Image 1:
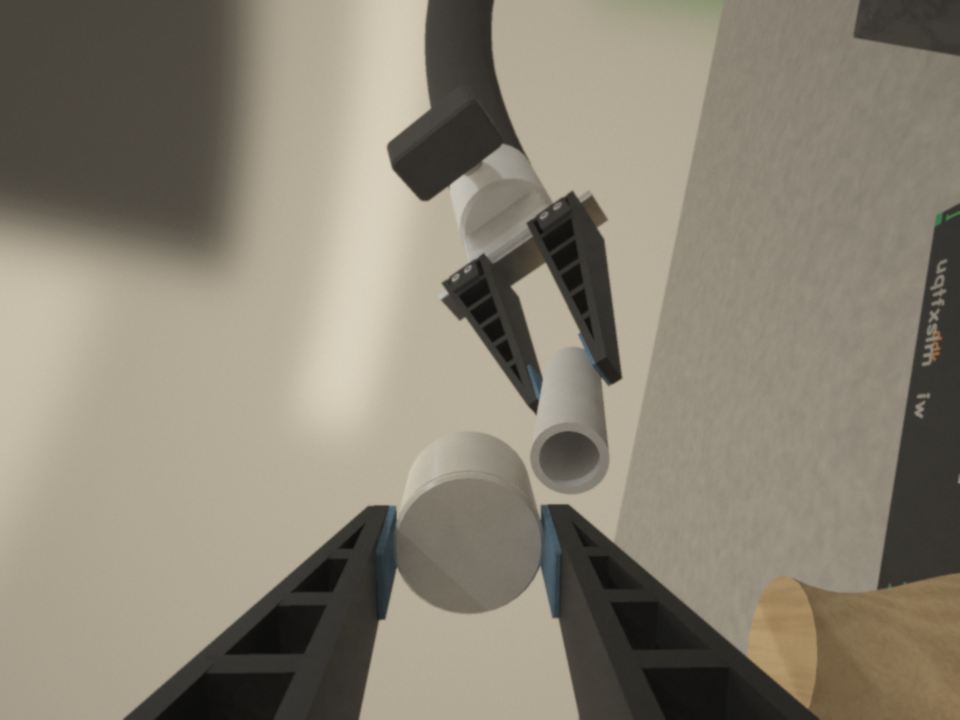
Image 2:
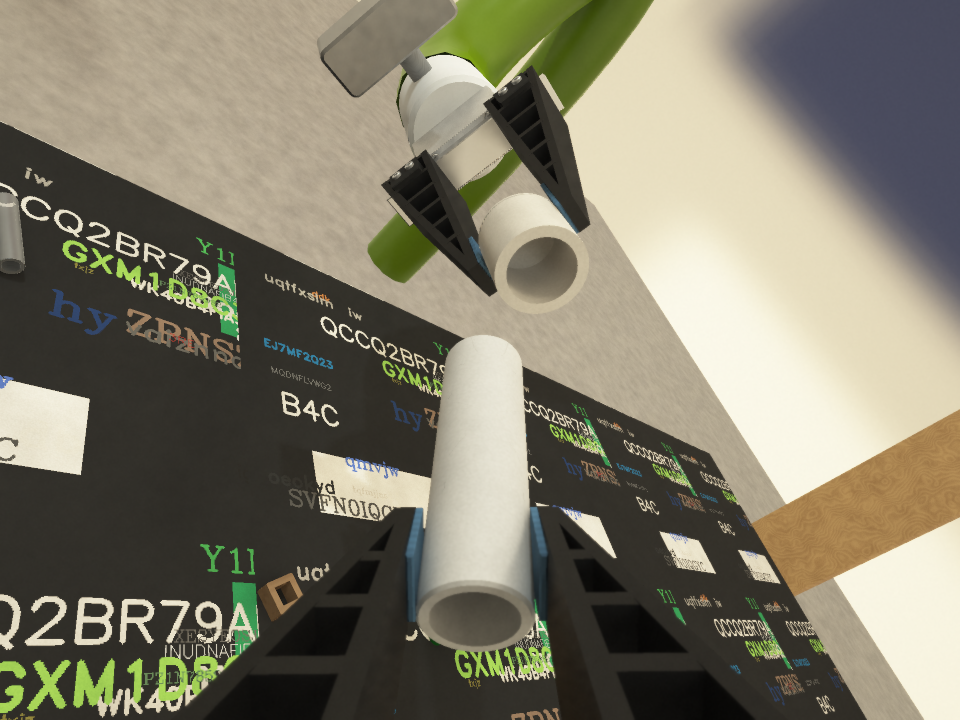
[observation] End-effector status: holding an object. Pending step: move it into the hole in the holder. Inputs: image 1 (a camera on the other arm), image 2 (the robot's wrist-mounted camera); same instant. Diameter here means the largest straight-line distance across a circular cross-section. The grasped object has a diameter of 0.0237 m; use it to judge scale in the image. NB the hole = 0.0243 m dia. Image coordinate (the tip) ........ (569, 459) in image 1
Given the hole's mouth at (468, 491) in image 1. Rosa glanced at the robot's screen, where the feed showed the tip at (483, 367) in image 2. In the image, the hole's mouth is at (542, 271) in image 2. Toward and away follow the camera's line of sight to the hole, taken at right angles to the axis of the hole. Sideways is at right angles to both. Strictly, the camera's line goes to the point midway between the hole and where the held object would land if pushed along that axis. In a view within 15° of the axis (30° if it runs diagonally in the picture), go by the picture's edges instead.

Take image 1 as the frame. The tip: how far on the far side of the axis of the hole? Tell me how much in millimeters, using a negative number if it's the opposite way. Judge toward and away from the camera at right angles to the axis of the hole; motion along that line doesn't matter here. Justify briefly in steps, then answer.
Image 1: tip at (569, 459), hole at (468, 491)
Image 2: tip at (483, 367), hole at (542, 271)
Let g be the gap along the axis, d the offset away from image 1's camera, and s the offset to the right in image 1
s ≈ 29.4 mm
In image 1 it looks 9.2 mm out along the axis: 0.38 g - 0.9 d + 0.22 s = 9.2
In image 2 it looks 16.0 mm out along the axis: 0.51 g + 0.85 d - 0.13 s = 16.0
Solving: g = 25.8 mm, d = 7.9 mm
Answer: 7.9

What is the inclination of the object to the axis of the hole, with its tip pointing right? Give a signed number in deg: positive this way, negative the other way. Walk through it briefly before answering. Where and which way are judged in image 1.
Tip at (569, 459)
50 mm back along its center line: (571, 401)
If it were straight, that would be at (548, 415)
The difference has a component of 25.3 px right
At about 2.65 px/mm, that's 25.3 / 2.65 = 9.5 mm
Its tail end leans asin(9.5 / 50) = 11° that way, so its tip points left
Answer: -11

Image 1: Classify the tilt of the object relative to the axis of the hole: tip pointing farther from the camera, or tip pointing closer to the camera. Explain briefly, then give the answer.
Tip at (569, 459)
50 mm back along its center line: (571, 401)
If it were straight, that would be at (548, 415)
The difference has a component of 8.7 px closer to the camera
At about 2.55 px/mm, that's 8.7 / 2.55 = 3.4 mm
Its tail end leans asin(3.4 / 50) = 4° that way, so its tip points farther from the camera
Answer: farther

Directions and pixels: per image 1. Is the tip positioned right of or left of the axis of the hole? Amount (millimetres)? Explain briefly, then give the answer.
Tip at (569, 459), hole at (468, 491)
Gap along the axis ≈ 25.8 mm
Pushed straight in, it lands at (585, 492)
Its miss has a component of 113.0 px right
Scale that way ≈ 3.85 px/mm
Offset = 113.0 / 3.85 = 29.4 mm
Answer: right, 29.4 mm
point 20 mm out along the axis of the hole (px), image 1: (468, 464)
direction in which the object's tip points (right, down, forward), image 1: [-0.15, 0.29, -0.95]
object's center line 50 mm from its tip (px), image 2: (479, 487)
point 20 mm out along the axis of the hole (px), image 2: (559, 300)
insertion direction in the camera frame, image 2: [-0.18, -0.56, 0.81]
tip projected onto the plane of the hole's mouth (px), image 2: (469, 324)
